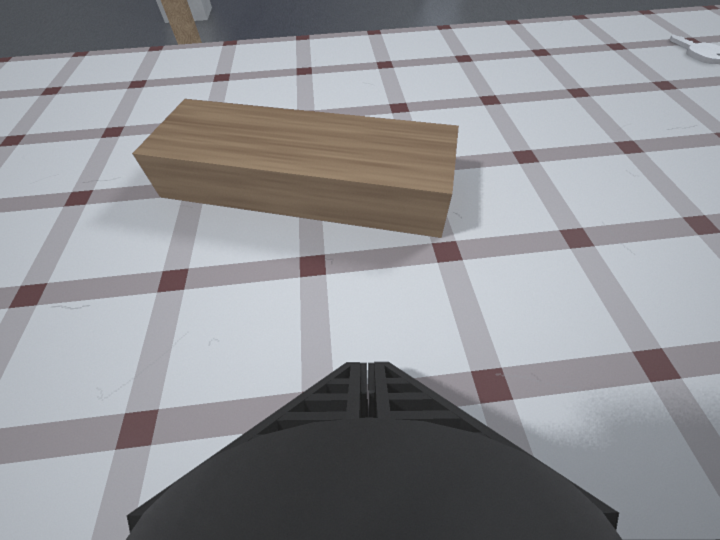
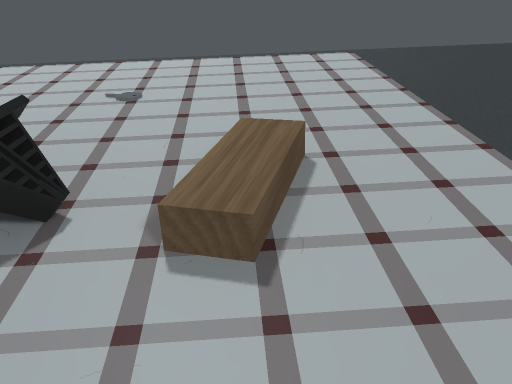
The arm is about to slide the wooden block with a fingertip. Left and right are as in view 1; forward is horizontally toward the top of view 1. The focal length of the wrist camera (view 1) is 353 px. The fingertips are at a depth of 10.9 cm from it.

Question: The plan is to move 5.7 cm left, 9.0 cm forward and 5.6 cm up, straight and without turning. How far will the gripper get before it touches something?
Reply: All the way

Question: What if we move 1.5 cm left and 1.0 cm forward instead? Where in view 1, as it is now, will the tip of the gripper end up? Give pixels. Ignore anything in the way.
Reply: (322, 356)

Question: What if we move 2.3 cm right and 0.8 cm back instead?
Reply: (444, 411)
